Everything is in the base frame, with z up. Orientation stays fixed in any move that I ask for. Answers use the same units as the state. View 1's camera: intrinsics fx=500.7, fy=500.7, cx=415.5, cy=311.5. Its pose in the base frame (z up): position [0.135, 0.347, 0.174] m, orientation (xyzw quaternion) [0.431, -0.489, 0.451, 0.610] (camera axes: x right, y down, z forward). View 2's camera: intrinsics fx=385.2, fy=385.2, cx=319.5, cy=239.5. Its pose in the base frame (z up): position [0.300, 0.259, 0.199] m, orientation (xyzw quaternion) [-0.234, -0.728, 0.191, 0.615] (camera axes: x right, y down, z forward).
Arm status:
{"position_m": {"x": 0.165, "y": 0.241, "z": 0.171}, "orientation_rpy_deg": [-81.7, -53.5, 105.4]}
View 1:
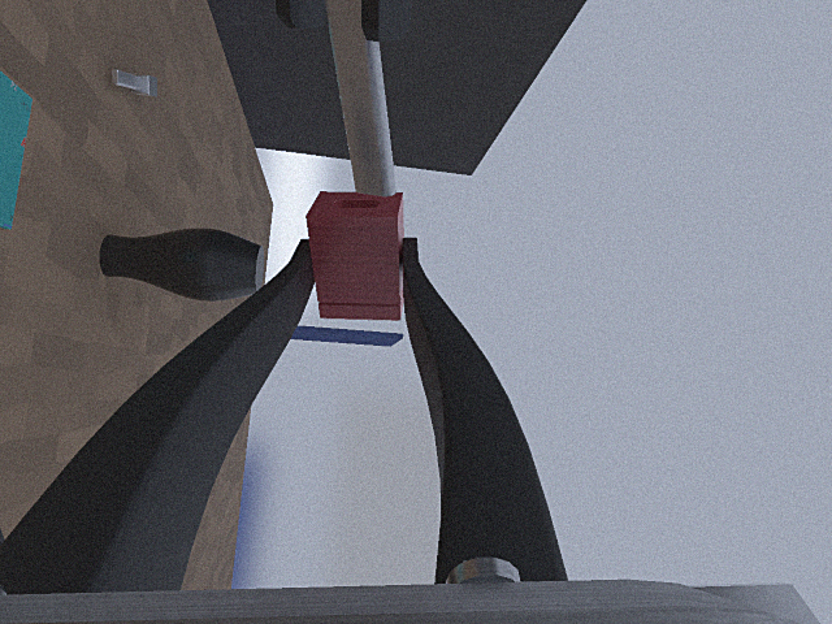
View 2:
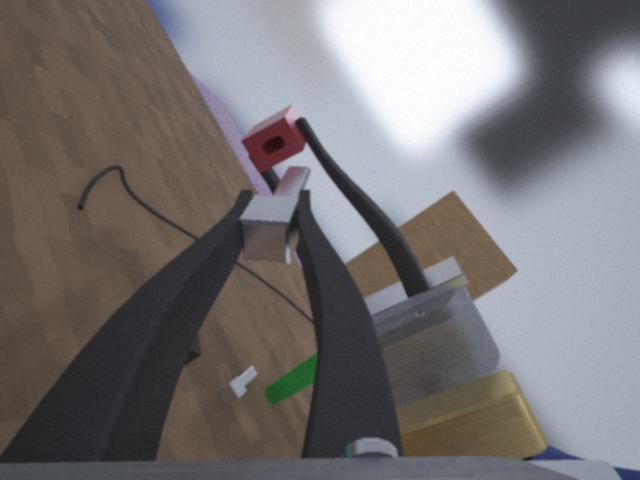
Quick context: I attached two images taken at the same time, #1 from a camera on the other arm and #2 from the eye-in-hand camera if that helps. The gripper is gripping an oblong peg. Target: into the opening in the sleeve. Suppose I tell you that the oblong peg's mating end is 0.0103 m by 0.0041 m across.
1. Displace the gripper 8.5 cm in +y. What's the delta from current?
{"x": 0.000, "y": 0.085, "z": 0.000}

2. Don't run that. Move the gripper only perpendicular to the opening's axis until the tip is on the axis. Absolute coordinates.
{"x": 0.169, "y": 0.228, "z": 0.166}
